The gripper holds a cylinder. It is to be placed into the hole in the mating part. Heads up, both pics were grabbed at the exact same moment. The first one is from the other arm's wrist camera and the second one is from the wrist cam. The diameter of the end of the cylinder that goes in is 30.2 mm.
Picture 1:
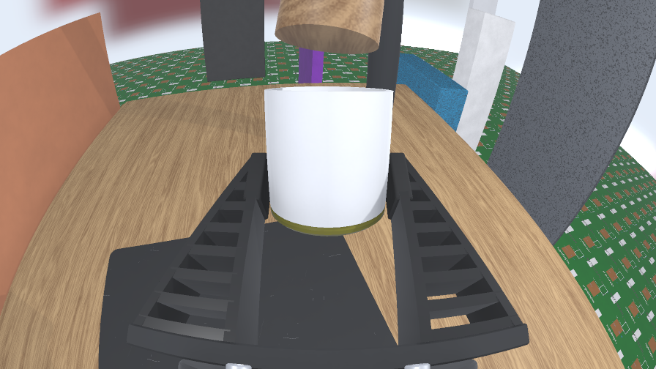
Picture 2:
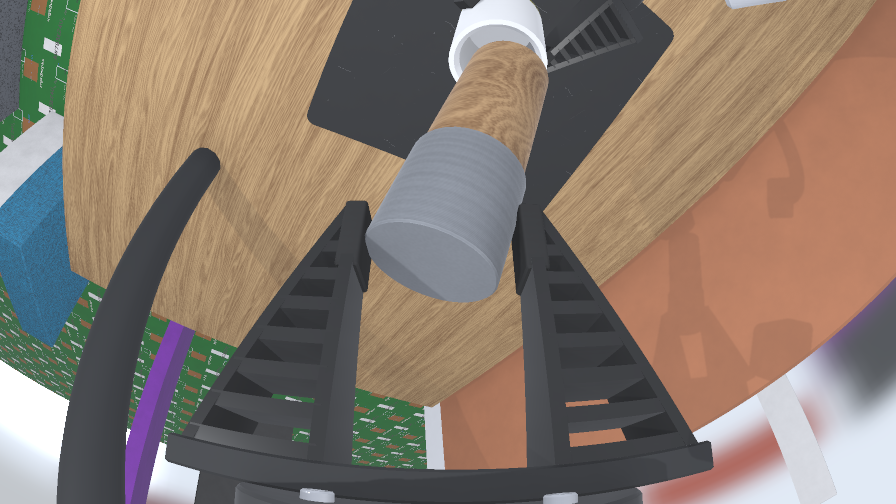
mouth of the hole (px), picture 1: (328, 88)
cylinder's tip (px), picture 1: (326, 41)
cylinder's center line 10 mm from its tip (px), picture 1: (331, 10)
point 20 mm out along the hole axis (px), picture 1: (329, 25)
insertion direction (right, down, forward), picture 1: [-0.01, 0.93, 0.36]
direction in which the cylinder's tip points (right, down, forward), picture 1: [-0.13, 0.96, 0.23]
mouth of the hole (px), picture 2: (497, 63)
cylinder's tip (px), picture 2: (507, 76)
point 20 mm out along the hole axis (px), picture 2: (495, 89)
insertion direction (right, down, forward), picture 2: [0.13, -0.84, 0.53]
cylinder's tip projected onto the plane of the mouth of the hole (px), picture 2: (508, 58)
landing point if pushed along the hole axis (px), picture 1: (326, 88)

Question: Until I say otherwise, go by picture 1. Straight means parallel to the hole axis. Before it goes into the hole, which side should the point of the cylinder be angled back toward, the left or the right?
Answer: It should be angled back toward the right.

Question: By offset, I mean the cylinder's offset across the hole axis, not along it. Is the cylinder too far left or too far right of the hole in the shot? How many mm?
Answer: Left, 0.8 mm

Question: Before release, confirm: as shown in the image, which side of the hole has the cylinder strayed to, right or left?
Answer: Left

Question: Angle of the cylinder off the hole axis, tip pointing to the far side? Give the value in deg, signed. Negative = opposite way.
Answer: -8

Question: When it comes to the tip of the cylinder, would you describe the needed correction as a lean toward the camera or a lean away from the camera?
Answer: Away

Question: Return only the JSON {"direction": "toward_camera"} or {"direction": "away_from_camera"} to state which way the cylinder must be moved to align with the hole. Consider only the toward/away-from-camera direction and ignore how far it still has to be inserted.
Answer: {"direction": "away_from_camera"}

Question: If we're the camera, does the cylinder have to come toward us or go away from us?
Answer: away from us

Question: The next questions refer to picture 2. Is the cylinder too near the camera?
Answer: Yes
